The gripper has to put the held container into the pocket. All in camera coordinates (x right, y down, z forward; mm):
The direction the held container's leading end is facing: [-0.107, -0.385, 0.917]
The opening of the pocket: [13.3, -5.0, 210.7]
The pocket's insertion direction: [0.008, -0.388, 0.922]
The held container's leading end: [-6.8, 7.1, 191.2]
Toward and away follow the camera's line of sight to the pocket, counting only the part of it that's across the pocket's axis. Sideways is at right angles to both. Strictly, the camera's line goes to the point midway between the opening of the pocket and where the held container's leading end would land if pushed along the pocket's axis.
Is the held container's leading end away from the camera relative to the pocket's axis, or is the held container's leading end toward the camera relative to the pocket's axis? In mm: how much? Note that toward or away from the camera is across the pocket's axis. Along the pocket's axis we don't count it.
3 mm away
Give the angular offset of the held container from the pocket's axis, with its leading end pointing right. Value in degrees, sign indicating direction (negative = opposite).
-7
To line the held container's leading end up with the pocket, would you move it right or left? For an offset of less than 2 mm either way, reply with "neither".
right
